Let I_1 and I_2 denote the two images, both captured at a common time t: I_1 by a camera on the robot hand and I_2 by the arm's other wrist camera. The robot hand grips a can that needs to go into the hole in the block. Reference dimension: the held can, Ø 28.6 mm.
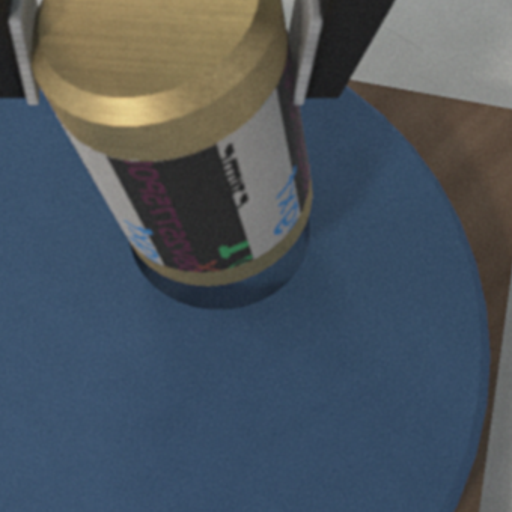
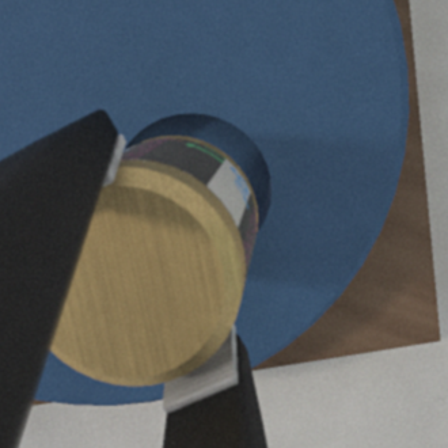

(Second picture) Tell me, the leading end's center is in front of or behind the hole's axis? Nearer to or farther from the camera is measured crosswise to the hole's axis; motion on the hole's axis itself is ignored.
Behind
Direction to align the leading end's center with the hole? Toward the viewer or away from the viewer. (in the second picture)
Toward
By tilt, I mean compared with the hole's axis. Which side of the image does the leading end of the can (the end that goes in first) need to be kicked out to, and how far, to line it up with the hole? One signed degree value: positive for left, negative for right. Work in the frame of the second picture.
6°
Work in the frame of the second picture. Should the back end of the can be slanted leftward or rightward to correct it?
It should be slanted rightward.
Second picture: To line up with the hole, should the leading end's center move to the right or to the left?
Right
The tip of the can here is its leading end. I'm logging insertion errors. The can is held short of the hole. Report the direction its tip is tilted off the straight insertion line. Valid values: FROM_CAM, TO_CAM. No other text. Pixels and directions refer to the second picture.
FROM_CAM
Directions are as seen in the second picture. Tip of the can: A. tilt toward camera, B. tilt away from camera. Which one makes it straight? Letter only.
A
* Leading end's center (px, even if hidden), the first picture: (218, 206)
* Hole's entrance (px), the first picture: (218, 227)
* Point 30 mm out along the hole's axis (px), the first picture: (217, 113)
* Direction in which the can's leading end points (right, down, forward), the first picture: [0.24, 0.41, 0.88]
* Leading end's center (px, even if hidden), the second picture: (177, 215)
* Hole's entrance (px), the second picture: (192, 191)
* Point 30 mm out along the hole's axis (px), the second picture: (182, 254)
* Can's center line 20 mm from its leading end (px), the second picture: (157, 242)
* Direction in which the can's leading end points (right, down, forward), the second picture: [0.07, -0.24, 0.97]
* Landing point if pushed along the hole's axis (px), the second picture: (181, 196)
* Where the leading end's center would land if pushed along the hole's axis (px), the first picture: (218, 239)
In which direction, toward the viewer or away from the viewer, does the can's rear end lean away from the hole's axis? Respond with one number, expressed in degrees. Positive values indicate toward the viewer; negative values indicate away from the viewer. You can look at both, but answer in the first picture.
0
